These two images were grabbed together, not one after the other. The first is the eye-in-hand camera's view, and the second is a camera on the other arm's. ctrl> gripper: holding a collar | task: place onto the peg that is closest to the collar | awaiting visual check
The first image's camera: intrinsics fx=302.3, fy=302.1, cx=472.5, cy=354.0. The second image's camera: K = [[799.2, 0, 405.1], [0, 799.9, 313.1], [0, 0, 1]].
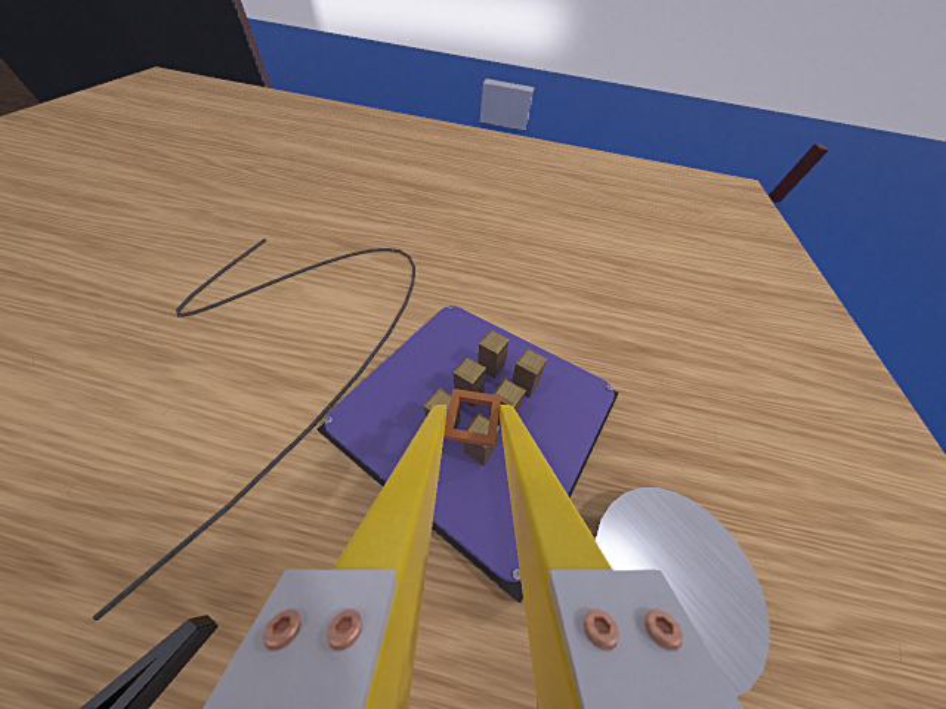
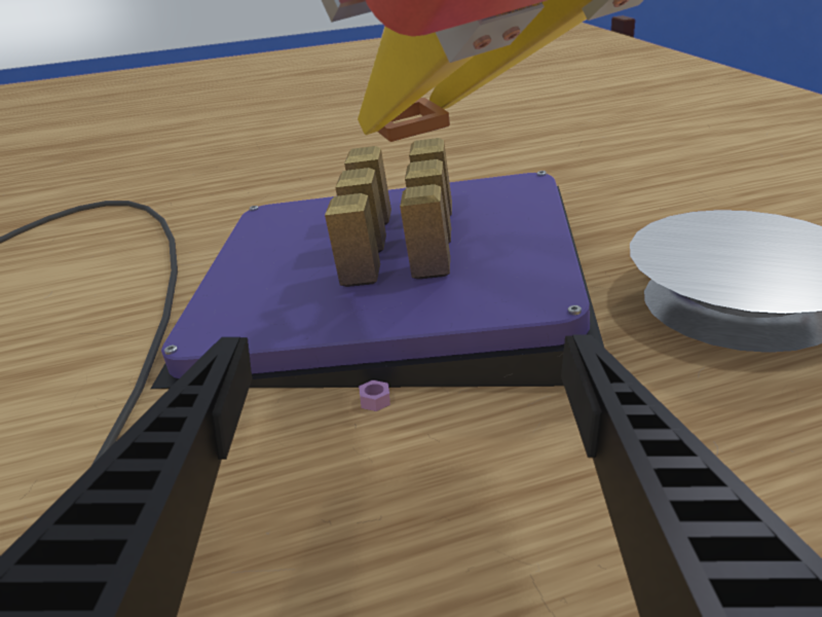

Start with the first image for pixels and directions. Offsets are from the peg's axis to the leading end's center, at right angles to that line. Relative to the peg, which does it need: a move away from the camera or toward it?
away
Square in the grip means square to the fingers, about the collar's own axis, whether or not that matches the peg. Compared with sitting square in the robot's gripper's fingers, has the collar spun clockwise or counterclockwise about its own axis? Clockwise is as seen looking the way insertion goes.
clockwise
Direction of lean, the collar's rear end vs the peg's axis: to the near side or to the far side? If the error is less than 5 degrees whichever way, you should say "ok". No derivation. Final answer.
ok
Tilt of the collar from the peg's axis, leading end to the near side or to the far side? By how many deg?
3.0 degrees to the far side
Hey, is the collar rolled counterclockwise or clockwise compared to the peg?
counterclockwise
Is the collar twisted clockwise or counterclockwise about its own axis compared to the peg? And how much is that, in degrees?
25.0 degrees counterclockwise
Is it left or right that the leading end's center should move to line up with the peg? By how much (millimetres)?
4.5 mm right
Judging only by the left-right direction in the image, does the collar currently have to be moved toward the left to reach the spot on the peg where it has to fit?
No
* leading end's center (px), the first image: [472, 418]
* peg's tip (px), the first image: [482, 428]
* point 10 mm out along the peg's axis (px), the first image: [482, 419]
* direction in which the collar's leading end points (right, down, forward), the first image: [0.00, 0.57, 0.82]
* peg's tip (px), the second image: [419, 191]
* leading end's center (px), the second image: [408, 125]
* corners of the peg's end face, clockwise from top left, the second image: [406, 187], [434, 184], [433, 194], [404, 198]
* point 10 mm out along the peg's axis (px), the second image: [415, 164]
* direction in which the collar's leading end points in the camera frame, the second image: [0.13, 0.84, 0.53]
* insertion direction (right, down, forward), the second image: [0.15, 0.86, 0.49]
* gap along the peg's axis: 27.0 mm
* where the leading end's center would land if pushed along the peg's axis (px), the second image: [419, 200]
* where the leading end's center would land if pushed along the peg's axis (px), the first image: [472, 442]
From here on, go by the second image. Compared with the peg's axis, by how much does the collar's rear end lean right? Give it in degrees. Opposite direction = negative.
1.0
